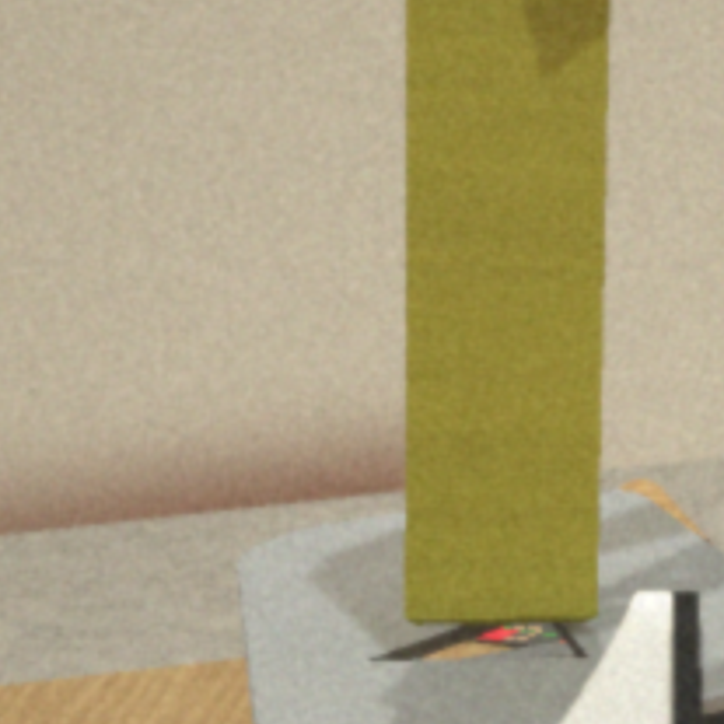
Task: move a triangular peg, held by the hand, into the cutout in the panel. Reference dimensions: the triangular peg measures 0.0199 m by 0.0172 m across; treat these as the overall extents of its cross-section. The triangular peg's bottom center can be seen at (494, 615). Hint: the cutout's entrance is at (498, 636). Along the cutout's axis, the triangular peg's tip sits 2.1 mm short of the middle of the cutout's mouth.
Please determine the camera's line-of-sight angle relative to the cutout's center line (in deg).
73
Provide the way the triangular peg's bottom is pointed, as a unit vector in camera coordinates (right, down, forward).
[-0.03, 0.99, 0.16]
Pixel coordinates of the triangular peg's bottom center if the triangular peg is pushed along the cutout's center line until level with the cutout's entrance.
(497, 634)
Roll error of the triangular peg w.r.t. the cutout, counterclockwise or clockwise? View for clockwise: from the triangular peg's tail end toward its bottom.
Counterclockwise
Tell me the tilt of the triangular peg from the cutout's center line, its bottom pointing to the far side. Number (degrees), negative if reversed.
-6
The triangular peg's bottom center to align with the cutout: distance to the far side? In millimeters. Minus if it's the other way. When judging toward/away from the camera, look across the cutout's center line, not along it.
-1.0
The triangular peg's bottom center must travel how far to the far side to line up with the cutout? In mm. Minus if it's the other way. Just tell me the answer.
-1.0
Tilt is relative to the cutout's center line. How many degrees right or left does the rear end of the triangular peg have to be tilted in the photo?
8° left.
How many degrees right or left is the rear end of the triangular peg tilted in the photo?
8° right.
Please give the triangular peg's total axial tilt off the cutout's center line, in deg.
10
